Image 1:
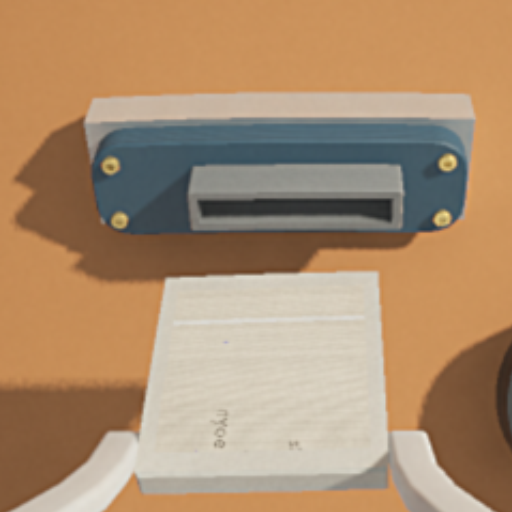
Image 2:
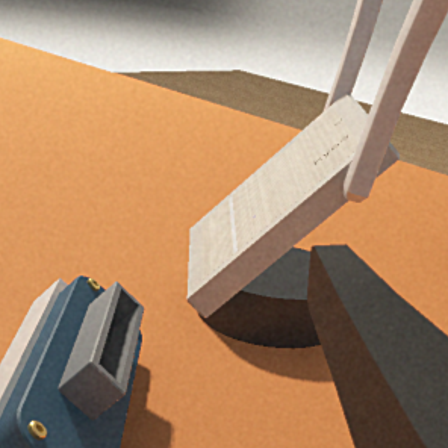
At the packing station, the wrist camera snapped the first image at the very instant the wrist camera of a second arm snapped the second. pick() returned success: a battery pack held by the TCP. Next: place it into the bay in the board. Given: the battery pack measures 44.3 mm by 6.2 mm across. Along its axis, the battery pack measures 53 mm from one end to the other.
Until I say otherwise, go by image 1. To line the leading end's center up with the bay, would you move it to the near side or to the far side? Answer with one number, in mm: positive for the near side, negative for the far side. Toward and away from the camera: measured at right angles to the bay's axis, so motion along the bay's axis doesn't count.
-0.3
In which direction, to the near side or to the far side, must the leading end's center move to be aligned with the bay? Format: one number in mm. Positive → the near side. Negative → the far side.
-0.3
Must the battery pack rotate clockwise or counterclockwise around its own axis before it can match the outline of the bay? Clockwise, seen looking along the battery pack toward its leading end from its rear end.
Clockwise
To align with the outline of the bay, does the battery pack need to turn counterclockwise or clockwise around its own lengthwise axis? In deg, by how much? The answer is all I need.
Clockwise, 2 degrees
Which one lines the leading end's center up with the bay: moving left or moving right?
Right
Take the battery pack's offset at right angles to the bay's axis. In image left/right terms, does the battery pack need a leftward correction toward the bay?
No
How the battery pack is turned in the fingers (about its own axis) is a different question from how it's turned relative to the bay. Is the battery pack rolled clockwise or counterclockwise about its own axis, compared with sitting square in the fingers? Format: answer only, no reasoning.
Counterclockwise
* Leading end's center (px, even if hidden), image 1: (272, 283)
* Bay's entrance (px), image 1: (295, 210)
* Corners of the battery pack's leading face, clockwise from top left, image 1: (170, 278), (373, 272), (373, 289), (173, 295)
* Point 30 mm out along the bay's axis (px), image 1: (292, 295)
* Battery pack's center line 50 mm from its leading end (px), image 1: (262, 469)
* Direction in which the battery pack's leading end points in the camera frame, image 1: [-0.01, -0.75, 0.67]
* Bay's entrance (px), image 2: (121, 331)
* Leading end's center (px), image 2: (195, 270)
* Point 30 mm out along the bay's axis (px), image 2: (207, 257)
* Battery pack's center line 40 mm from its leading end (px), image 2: (325, 160)
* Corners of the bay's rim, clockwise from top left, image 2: (121, 288), (139, 305), (120, 383), (98, 363)
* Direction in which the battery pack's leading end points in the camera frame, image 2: [-0.74, 0.60, 0.30]
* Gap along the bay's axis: 26.6 mm
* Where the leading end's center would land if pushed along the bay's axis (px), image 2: (117, 337)
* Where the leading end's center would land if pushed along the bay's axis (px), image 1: (276, 208)
